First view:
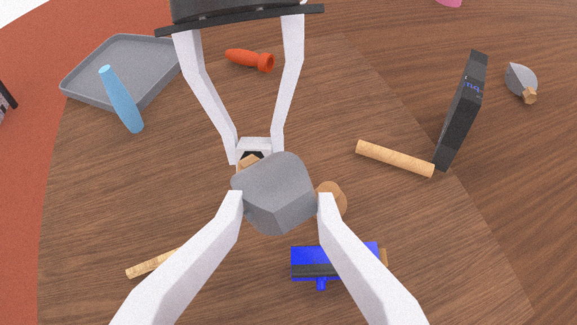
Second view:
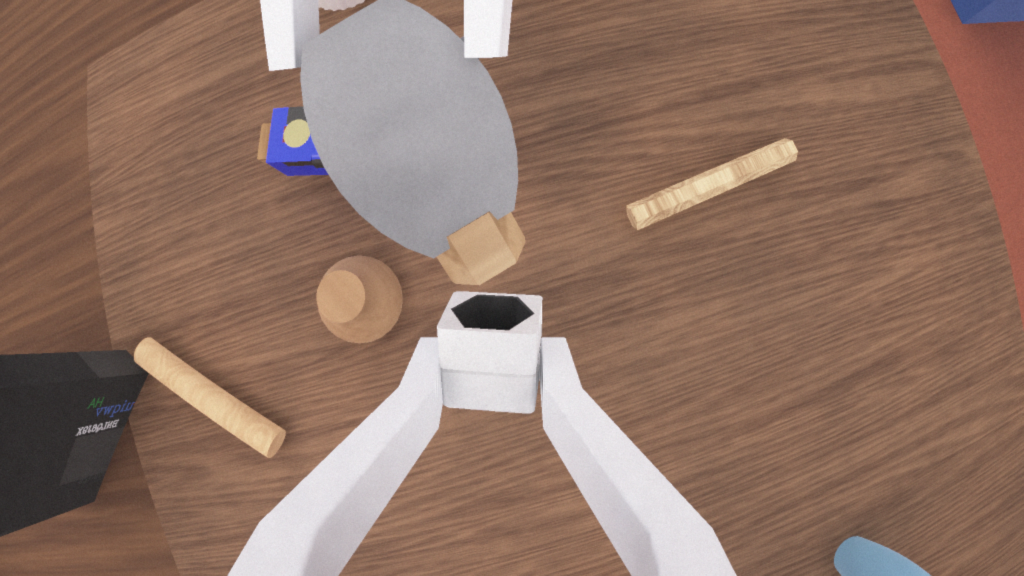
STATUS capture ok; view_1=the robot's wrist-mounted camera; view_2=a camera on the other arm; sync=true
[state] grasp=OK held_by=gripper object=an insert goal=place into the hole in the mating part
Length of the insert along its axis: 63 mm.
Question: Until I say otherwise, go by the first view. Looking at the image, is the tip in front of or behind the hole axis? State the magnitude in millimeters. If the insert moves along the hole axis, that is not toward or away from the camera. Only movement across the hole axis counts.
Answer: 3 mm in front
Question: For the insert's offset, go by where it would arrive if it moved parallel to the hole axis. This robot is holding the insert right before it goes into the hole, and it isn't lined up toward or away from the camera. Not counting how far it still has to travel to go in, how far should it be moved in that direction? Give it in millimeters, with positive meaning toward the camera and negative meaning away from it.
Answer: -3 mm
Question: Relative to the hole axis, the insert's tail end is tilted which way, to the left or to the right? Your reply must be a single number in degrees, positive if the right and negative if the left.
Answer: 24
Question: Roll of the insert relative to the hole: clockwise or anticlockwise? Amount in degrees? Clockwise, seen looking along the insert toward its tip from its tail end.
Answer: 21° anticlockwise
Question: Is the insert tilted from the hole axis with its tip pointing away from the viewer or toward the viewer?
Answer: away
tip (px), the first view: (249, 168)
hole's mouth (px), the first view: (253, 163)
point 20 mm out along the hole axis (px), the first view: (249, 177)
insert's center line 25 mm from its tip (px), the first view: (264, 182)
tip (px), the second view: (490, 263)
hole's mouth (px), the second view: (492, 311)
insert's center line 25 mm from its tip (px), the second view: (436, 172)
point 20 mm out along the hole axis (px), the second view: (491, 235)
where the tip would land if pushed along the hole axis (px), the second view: (491, 318)
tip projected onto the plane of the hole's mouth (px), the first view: (252, 158)
